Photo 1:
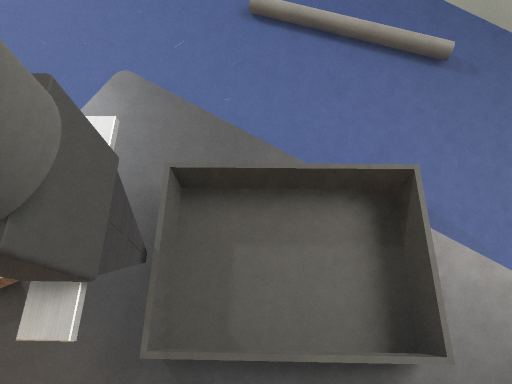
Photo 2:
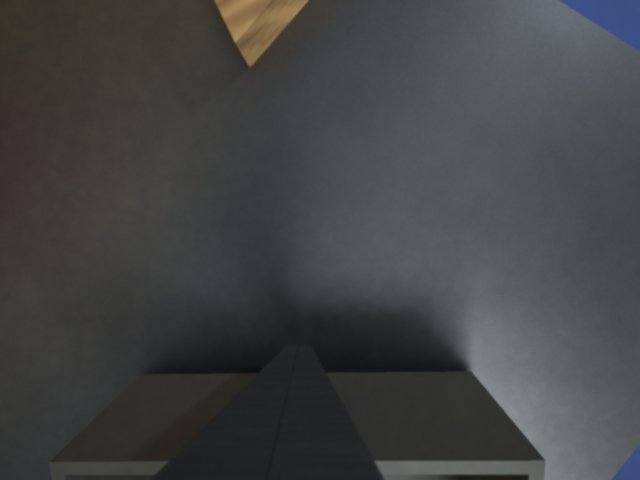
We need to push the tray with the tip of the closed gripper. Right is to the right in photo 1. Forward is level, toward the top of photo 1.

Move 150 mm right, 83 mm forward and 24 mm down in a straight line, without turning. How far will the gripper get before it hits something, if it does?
About 12 mm
